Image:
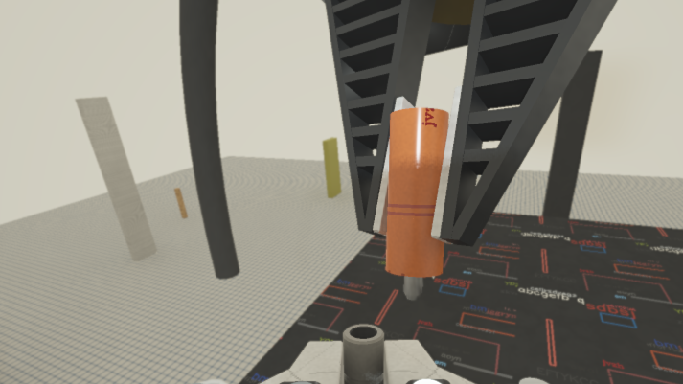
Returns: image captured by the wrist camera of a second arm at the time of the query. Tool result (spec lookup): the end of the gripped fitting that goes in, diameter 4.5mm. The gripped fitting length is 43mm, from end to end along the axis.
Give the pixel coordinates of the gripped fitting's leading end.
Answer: (412, 298)

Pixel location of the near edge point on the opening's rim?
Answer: (362, 338)

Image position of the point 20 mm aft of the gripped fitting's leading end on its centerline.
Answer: (415, 216)

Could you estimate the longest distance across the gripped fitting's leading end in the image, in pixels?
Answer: 12

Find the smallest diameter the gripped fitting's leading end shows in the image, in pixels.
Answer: 3

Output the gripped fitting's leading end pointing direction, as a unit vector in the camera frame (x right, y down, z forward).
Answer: [-0.02, 0.99, 0.10]

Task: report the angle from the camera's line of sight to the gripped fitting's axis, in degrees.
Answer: 73

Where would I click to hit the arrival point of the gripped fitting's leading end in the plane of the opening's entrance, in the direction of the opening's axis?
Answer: (412, 302)

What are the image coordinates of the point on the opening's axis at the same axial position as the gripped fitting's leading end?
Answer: (363, 327)

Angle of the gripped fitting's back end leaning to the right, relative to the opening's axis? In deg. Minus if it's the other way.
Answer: 1

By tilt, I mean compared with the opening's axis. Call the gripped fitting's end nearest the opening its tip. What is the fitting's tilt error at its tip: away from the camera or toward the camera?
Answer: The tip is off by 4° toward the camera.

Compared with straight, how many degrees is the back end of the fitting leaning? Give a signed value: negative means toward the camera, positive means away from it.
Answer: +4°

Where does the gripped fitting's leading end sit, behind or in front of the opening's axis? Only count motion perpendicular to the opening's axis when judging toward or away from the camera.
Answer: behind

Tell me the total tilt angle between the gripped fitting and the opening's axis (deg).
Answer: 4
